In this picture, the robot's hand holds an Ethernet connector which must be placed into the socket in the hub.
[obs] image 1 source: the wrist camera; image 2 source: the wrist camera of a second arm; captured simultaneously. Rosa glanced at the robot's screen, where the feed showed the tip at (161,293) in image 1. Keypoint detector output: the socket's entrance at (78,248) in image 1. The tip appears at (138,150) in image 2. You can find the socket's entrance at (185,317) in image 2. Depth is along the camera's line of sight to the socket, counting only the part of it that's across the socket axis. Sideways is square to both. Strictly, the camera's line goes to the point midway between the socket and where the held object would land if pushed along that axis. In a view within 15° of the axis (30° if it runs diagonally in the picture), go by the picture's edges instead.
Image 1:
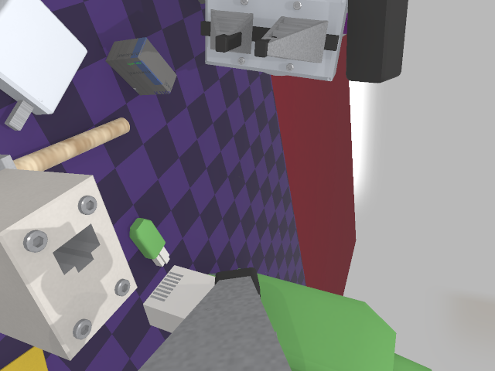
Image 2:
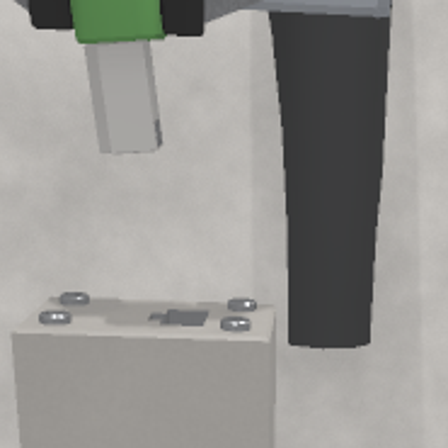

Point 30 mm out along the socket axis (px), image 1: (178,268)
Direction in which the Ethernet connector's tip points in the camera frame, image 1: [-0.92, -0.16, 0.37]
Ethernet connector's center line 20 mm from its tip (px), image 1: (244,320)
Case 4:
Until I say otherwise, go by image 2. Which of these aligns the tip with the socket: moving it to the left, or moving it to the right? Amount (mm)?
6.4 mm right
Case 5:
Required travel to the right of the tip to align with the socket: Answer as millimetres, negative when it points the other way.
6.4
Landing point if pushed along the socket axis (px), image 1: (82,274)
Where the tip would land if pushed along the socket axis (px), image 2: (144,313)
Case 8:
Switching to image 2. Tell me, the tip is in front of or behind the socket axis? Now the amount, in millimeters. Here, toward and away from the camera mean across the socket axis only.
2.7 mm behind
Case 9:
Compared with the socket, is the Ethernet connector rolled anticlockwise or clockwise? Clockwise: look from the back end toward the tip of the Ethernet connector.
Anticlockwise
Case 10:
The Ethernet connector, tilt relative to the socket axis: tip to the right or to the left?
Right
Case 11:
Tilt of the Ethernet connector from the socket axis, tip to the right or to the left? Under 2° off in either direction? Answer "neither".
Right
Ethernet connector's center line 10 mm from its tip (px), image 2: (128,78)
